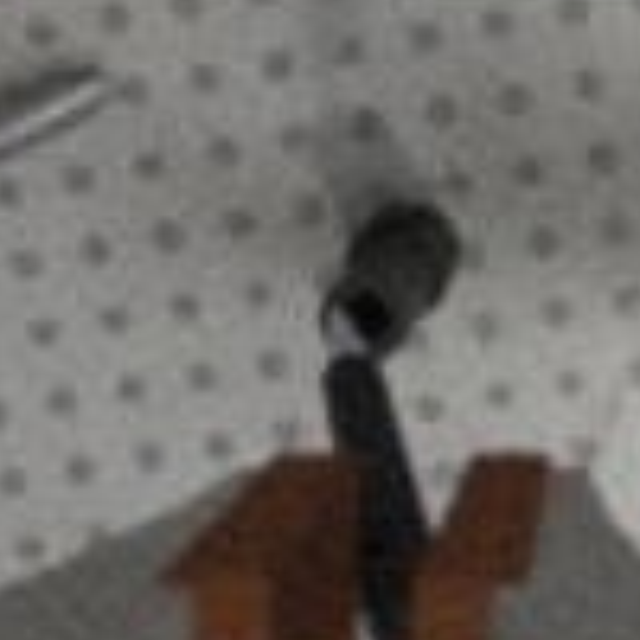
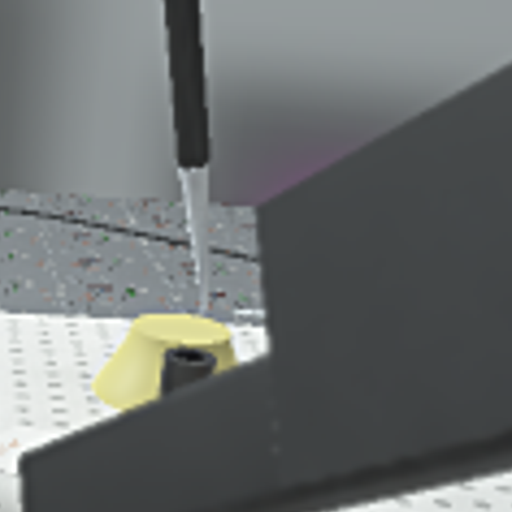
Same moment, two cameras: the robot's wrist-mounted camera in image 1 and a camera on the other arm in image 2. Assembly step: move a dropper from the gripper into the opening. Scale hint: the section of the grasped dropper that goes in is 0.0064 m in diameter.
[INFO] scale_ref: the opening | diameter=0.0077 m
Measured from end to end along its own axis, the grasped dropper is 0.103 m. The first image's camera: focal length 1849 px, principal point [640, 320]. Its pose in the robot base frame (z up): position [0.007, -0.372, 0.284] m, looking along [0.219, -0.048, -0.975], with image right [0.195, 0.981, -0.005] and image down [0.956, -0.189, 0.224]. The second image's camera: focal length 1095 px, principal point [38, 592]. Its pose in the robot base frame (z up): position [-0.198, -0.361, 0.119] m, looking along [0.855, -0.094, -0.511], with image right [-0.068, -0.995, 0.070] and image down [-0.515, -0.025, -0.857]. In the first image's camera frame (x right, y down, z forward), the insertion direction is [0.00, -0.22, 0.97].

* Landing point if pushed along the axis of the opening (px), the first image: [350, 292]
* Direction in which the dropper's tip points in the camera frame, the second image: [0.15, 0.88, 0.46]
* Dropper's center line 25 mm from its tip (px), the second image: [196, 199]
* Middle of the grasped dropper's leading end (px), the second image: [205, 310]
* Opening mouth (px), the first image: [364, 319]
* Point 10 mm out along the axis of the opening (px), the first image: [353, 336]

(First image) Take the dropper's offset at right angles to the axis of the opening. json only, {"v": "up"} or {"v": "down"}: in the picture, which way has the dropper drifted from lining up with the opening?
{"v": "up"}

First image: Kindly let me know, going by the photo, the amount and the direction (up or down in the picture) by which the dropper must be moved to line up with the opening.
Down, 3.8 mm
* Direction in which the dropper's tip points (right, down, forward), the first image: [-0.22, -0.25, 0.95]
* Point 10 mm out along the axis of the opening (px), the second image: [196, 315]
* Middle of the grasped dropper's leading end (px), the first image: [335, 311]
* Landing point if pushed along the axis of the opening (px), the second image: [197, 361]

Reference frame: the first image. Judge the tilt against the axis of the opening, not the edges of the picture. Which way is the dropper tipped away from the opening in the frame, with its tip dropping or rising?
rising

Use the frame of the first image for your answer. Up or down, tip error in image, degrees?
Up 1.6°

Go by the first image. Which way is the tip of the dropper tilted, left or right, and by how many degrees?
Left, 12.7 degrees

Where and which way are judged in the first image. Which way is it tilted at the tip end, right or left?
left
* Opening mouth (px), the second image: [190, 355]
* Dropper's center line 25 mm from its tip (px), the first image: [348, 363]
